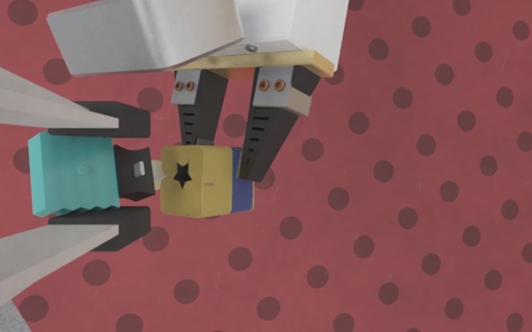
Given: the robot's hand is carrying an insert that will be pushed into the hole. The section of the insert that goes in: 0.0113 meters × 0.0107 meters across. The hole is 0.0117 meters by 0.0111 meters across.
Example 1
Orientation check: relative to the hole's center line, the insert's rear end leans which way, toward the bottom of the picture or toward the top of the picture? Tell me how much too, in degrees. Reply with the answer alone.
Up, 2°

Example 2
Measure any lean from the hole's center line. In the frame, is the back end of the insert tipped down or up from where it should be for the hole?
up

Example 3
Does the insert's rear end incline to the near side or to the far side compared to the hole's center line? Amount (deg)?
Far side, 1°

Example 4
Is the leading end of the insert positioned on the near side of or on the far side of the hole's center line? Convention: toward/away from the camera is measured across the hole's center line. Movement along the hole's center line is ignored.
Far side

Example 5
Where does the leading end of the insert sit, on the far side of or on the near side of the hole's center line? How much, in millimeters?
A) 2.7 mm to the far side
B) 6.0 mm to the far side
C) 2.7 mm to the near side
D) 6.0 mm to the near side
B

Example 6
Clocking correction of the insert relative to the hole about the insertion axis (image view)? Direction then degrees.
CW 16 deg

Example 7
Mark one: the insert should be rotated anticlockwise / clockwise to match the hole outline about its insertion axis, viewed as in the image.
clockwise
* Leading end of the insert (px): [157, 174]
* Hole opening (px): [182, 174]
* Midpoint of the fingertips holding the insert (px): [120, 172]
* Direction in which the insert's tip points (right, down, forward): [0.59, 0.05, 0.80]
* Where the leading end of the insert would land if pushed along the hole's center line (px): [172, 174]
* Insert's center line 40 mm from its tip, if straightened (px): [50, 177]
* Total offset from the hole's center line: 6.0 mm
